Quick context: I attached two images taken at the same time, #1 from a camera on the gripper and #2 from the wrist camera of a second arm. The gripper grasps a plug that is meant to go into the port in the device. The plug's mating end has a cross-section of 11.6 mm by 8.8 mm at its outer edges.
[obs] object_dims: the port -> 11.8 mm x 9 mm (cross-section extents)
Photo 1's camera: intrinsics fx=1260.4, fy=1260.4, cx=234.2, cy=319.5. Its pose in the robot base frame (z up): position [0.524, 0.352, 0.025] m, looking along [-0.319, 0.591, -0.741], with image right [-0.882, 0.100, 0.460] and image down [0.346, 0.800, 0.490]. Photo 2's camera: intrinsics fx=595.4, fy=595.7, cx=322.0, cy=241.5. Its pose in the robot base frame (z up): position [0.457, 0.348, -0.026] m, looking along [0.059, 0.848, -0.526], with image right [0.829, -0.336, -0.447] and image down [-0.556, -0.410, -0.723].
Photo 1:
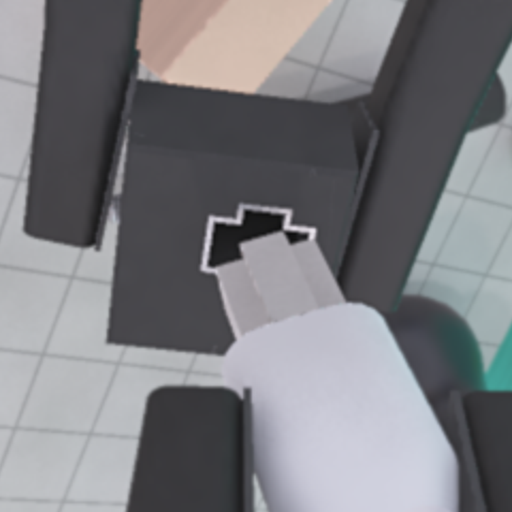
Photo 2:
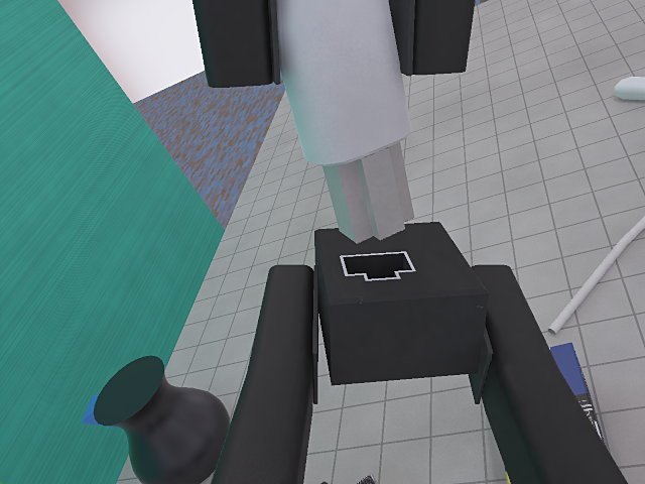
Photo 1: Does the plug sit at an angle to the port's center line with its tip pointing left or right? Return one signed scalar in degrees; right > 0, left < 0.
-12.5
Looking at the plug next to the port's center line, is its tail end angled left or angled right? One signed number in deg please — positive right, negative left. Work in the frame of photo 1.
12.5
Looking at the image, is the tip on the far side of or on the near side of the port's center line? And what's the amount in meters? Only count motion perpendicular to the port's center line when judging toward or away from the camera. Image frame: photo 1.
Near side, 0.0025 m
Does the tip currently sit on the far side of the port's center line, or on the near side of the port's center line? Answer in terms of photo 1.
Near side
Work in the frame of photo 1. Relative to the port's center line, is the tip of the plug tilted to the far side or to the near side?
Near side
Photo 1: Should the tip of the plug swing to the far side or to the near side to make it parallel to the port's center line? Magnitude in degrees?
Far side, 2.5 degrees
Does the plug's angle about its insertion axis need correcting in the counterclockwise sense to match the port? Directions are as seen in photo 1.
No.
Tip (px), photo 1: (268, 274)
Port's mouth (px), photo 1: (257, 249)
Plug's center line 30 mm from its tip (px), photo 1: (346, 453)
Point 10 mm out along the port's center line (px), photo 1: (260, 297)
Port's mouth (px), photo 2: (376, 263)
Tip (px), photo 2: (376, 225)
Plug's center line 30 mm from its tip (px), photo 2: (337, 53)
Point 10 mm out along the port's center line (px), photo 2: (377, 214)
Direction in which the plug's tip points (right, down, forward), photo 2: [0.24, 0.86, 0.45]
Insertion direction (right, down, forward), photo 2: [0.02, 0.90, 0.44]
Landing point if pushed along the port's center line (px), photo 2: (375, 270)
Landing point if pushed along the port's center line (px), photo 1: (266, 231)
